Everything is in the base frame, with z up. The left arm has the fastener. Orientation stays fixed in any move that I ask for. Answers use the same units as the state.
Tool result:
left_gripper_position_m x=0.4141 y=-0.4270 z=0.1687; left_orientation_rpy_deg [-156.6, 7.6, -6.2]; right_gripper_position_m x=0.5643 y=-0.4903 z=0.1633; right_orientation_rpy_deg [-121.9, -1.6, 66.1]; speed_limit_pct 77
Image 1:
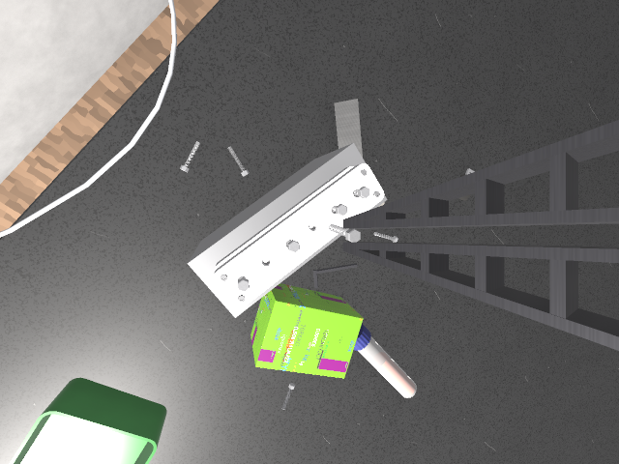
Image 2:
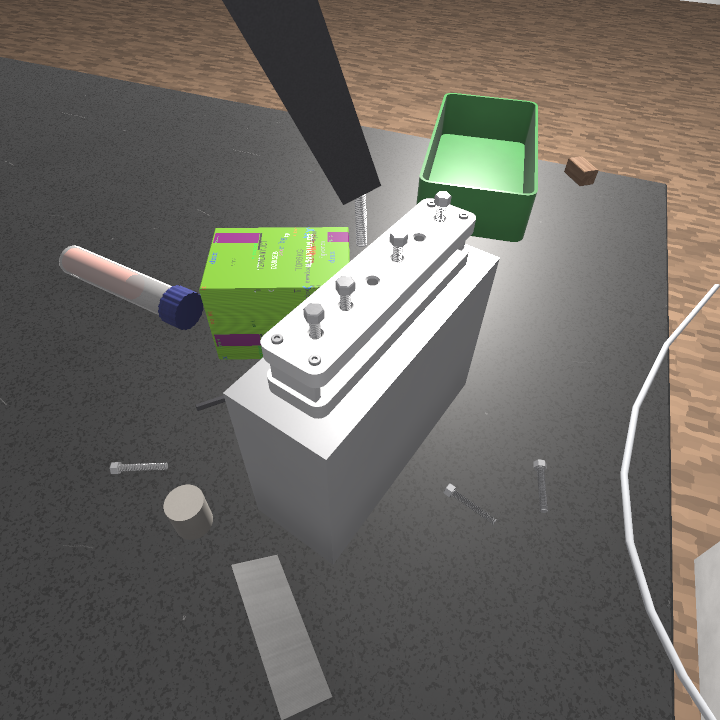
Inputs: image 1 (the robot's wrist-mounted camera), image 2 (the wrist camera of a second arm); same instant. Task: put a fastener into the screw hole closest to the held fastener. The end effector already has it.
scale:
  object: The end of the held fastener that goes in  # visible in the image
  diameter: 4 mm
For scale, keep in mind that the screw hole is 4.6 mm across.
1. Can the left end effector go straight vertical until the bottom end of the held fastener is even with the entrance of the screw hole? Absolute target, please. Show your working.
Now at x=0.4141 y=-0.4270 z=0.1687
Move by x=0.0000 y=0.0000 z=-0.0191
x: 0.4141 + 0.0000 = 0.4141
y: -0.4270 + 0.0000 = -0.4270
z: 0.1687 - 0.0191 = 0.1496
Final answer: x=0.4141 y=-0.4270 z=0.1496
